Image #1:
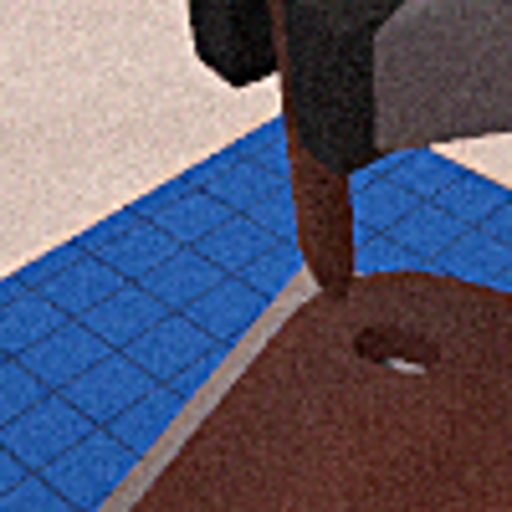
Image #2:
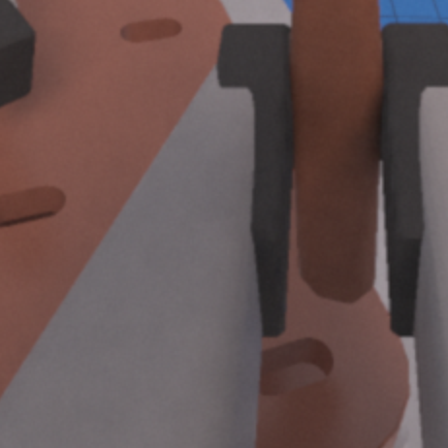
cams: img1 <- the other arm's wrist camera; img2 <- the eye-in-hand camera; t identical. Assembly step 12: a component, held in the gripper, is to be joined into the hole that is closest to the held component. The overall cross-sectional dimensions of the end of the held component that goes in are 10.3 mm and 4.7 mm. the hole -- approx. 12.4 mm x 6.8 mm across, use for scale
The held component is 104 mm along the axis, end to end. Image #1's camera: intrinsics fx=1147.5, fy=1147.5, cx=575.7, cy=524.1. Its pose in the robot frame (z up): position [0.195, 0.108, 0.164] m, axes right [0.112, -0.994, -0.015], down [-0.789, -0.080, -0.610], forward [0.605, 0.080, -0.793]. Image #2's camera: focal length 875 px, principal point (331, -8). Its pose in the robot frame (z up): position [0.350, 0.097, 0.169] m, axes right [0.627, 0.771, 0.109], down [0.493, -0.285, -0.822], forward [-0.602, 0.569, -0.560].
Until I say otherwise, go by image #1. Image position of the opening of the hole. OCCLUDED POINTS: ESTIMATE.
(396, 348)

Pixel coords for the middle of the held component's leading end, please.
(329, 283)

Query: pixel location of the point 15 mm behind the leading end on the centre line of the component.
(320, 185)

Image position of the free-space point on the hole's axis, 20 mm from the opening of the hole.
(372, 222)

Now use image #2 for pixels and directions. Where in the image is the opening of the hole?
(290, 365)

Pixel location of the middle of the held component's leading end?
(337, 291)

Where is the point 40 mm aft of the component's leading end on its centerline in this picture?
(335, 70)

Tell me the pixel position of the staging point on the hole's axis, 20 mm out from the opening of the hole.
(303, 270)

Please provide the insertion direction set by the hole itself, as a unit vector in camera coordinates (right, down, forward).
[-0.11, 0.82, 0.56]

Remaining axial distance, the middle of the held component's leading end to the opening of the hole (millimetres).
10 mm

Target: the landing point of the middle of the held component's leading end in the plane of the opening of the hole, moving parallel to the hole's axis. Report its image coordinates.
(328, 338)

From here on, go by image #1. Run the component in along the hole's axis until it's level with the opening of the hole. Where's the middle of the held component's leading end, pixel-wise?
(344, 345)

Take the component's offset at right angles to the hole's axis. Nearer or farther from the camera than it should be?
farther

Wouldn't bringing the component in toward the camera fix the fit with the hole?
Yes

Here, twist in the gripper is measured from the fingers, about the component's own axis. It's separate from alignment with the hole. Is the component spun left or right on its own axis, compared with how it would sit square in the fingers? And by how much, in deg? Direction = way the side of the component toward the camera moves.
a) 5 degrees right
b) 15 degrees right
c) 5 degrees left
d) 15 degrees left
d

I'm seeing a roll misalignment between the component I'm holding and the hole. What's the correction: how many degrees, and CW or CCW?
38° CCW

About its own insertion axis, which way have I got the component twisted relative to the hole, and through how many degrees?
Clockwise, through 38 degrees.

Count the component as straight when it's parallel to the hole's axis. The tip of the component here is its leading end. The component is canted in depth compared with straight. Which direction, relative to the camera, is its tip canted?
Away from the camera

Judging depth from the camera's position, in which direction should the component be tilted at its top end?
Away from the camera's position

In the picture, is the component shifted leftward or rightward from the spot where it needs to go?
It's shifted leftward.

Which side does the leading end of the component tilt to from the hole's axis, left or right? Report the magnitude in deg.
left, 6 degrees

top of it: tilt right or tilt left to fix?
left
